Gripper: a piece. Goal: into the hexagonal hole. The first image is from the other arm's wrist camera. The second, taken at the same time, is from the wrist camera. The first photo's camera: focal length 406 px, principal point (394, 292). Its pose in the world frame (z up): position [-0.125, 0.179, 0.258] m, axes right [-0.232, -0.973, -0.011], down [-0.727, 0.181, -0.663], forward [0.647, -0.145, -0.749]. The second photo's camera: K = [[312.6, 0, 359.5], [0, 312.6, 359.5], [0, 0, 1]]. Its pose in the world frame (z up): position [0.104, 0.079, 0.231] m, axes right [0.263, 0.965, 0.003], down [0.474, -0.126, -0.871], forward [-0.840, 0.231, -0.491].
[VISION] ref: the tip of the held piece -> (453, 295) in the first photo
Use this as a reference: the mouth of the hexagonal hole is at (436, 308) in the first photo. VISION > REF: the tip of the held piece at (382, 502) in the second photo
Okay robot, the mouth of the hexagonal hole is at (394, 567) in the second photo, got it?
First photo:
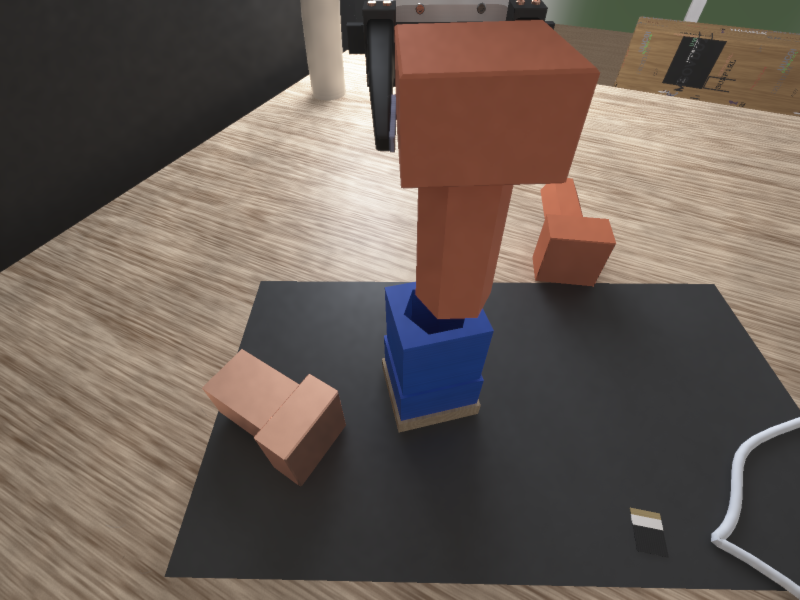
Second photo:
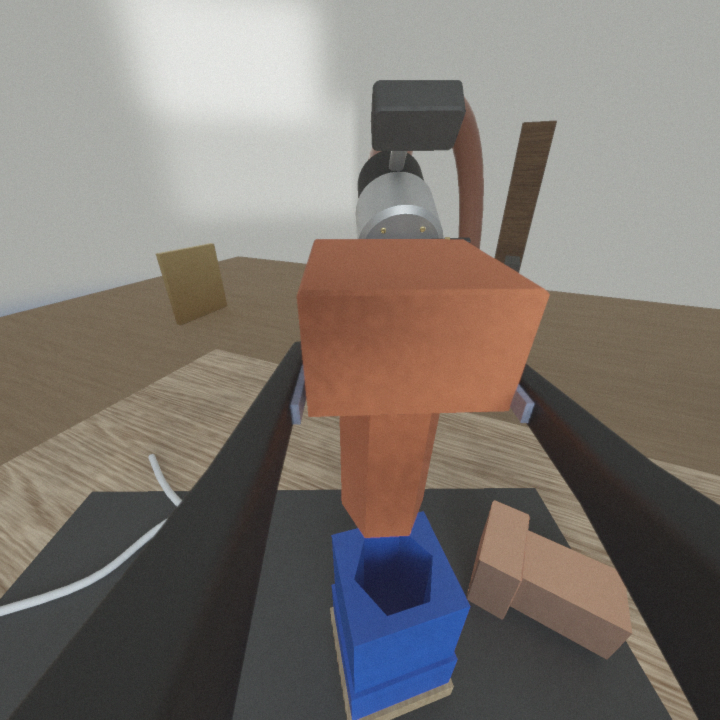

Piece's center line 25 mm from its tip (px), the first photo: (457, 260)
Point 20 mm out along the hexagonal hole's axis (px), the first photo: (438, 286)
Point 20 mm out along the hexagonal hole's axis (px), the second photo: (397, 544)
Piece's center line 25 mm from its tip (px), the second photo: (385, 469)
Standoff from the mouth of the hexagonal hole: 29.6 mm
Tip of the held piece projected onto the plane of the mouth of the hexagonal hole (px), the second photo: (380, 537)
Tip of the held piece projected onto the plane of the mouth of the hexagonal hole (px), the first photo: (448, 327)

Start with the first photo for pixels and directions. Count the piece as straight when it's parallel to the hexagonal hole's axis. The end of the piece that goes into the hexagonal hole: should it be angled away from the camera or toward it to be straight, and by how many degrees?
Away from the camera, 3°

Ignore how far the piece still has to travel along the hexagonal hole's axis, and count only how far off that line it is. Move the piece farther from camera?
Yes

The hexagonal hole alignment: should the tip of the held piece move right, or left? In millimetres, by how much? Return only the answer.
8.4 mm left

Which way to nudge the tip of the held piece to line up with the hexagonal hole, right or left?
Left

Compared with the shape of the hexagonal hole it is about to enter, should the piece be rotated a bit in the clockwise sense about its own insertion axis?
No

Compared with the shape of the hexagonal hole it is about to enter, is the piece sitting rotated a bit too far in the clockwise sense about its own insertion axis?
Yes

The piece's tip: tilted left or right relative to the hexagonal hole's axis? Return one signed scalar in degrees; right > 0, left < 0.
1

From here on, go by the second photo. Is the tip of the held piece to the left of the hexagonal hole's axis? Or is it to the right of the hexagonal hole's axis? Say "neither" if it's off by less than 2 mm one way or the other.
Left

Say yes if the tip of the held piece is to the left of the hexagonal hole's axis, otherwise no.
Yes
